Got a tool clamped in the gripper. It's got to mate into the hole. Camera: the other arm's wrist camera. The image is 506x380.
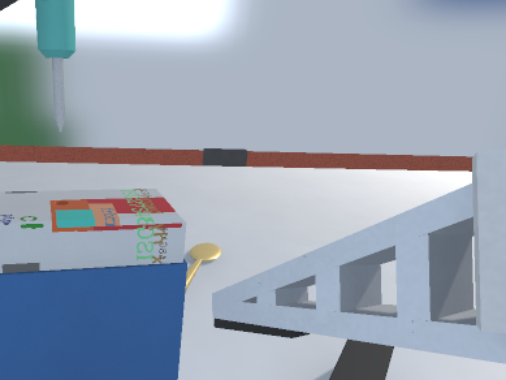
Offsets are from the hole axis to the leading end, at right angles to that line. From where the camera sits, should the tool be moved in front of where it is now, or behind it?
behind

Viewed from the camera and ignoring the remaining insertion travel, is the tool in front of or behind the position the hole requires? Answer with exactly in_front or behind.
in_front
